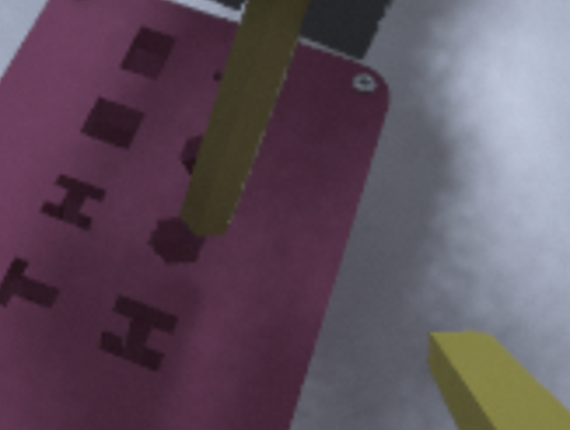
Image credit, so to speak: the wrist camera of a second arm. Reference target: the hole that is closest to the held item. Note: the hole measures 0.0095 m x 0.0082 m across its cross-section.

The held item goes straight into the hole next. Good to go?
No. Swing the held item's rear end 3.0 degrees left and 2.3 degrees closer to the camera, pivoting on its tip. Turn it 2.6 degrees counterclockwise, as seen from its rear end. Move the held item 3.7 mm left and 0.8 mm farther from the camera. Then slide it straight in.

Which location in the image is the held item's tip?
(206, 215)

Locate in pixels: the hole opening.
(176, 240)

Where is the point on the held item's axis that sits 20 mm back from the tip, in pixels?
(233, 136)

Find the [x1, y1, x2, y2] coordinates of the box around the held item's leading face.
[180, 195, 232, 236]

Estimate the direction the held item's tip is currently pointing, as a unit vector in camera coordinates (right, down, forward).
[-0.12, 0.68, 0.72]

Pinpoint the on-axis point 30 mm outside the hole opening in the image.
(201, 128)

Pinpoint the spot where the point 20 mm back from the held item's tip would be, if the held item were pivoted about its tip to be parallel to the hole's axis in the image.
(225, 138)

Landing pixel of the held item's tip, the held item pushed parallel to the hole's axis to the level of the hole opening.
(197, 250)
